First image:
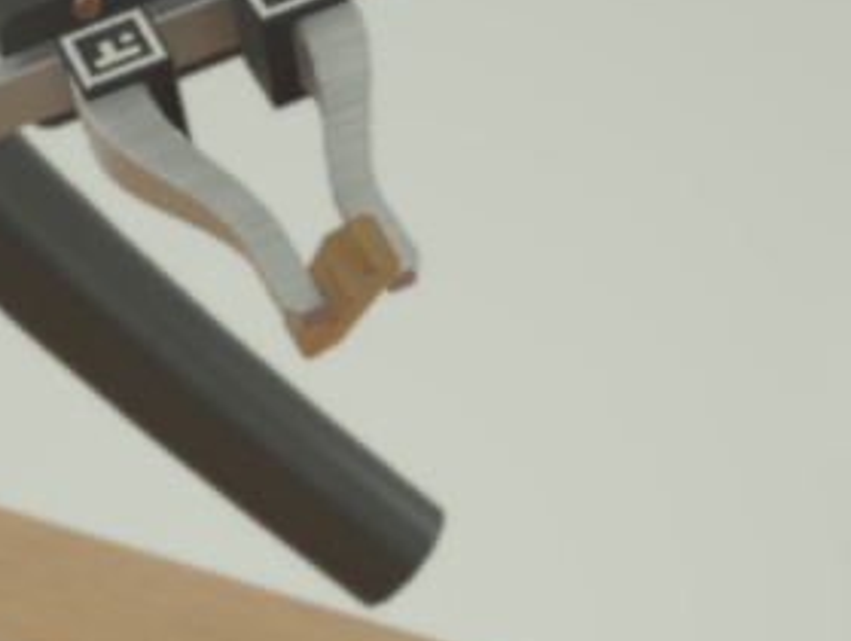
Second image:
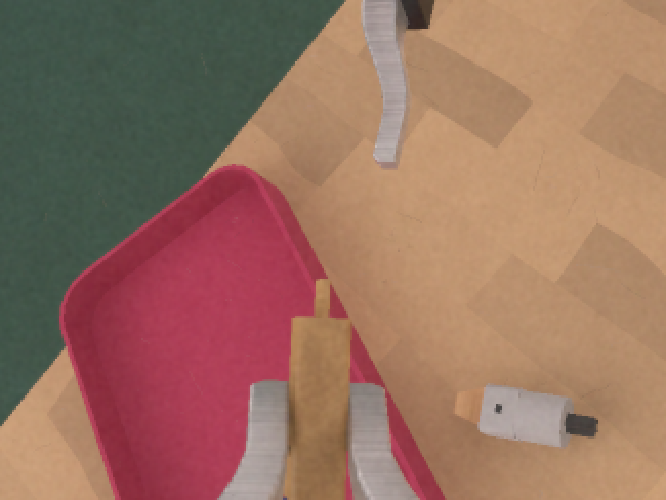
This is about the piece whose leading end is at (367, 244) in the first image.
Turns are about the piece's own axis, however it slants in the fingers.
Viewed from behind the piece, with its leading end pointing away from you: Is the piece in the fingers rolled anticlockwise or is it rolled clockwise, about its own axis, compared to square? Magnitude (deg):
Clockwise, 7.9 degrees

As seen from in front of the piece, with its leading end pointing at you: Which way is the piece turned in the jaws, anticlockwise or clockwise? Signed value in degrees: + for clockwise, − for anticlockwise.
-7.9

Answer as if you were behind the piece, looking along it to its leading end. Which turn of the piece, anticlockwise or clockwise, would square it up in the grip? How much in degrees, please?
Anticlockwise, 7.9 degrees
